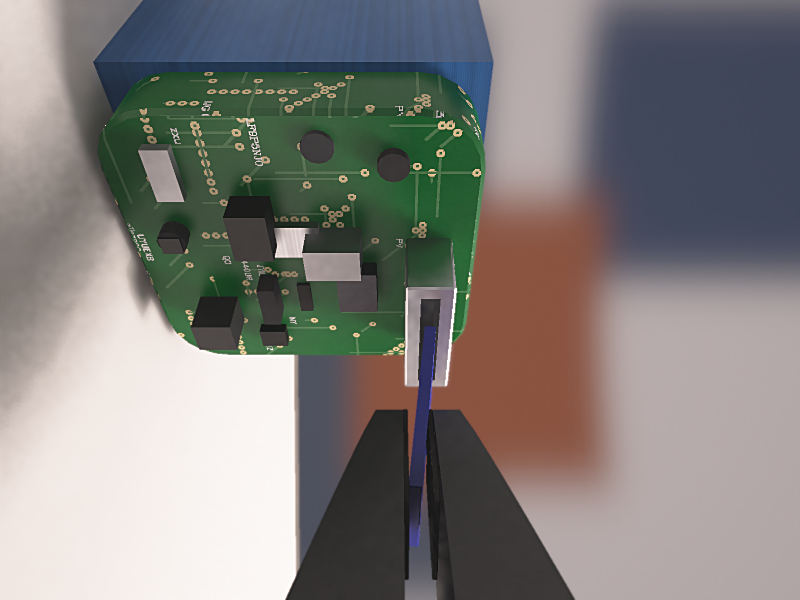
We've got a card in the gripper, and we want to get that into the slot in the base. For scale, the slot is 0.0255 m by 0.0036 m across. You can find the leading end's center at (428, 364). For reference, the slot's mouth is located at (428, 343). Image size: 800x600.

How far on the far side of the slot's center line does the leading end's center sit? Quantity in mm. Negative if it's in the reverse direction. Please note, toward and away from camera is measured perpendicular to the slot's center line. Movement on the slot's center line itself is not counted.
4.4
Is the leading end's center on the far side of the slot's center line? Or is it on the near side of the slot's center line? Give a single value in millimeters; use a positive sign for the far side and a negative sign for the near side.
4.4
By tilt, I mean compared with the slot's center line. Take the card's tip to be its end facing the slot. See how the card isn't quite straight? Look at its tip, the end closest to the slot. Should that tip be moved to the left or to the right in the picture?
Left
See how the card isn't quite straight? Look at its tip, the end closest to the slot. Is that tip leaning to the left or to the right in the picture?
Right
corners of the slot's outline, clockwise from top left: (420, 299), (440, 299), (434, 380), (417, 380)
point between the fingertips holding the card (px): (417, 444)
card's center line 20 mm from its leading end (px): (419, 453)
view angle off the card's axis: 53 degrees
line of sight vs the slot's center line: 51 degrees
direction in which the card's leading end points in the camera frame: [0.11, -0.73, 0.68]
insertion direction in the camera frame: [0.00, -0.73, 0.68]
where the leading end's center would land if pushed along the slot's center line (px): (428, 356)
